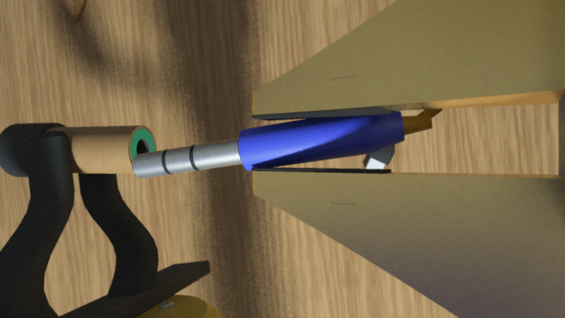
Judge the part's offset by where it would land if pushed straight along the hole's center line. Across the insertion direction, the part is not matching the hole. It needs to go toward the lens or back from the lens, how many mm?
Back from the lens, 16 mm.
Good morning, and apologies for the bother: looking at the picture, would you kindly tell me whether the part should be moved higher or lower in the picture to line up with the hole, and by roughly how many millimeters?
Higher, by 5 mm
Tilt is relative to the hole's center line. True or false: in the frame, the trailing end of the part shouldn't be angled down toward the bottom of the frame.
False
